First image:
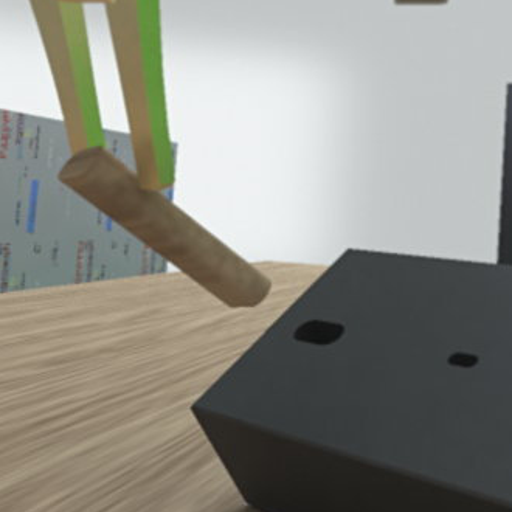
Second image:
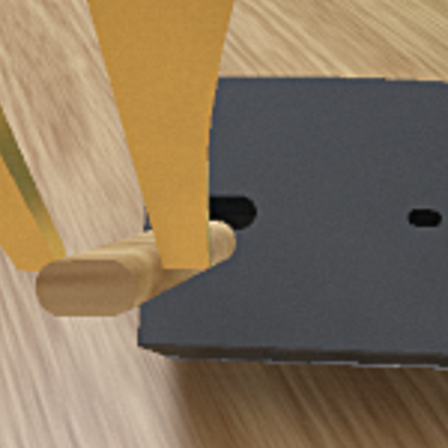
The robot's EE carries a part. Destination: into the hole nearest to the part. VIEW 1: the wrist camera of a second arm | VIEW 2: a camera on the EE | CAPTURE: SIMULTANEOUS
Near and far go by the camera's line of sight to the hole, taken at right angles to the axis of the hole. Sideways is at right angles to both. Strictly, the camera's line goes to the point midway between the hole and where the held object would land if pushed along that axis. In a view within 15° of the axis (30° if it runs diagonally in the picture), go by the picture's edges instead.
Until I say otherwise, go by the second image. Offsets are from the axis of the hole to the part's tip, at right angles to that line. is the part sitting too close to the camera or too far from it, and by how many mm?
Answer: too close to the camera, 9.4 mm
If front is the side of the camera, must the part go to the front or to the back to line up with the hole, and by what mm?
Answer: To the back, 9.4 mm.
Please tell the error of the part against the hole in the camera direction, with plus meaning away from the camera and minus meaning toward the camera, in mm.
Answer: -9.4 mm
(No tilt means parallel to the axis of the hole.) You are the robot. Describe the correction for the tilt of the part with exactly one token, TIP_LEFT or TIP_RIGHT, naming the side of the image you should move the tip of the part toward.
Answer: TIP_LEFT
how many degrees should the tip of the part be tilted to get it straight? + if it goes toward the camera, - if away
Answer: +12°
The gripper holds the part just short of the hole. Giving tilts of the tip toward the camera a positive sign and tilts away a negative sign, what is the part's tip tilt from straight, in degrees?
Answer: -12°
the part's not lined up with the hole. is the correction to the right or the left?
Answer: to the right
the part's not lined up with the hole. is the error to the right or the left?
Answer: to the left
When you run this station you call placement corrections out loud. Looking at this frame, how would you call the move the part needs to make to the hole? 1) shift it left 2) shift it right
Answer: 2
